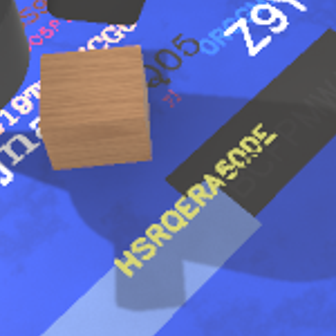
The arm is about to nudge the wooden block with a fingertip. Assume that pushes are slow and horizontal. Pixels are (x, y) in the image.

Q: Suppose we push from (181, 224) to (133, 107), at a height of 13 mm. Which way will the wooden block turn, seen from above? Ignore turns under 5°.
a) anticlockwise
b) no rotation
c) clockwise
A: a
